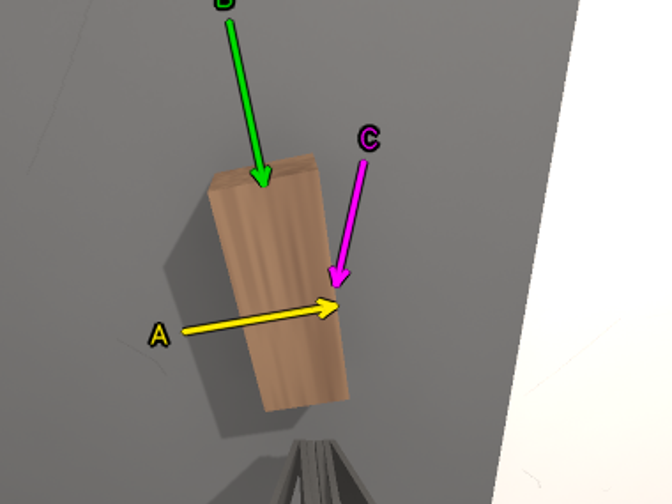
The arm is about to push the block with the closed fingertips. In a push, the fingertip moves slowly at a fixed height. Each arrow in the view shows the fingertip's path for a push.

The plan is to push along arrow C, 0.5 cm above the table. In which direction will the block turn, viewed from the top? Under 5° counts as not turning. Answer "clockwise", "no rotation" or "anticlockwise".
no rotation
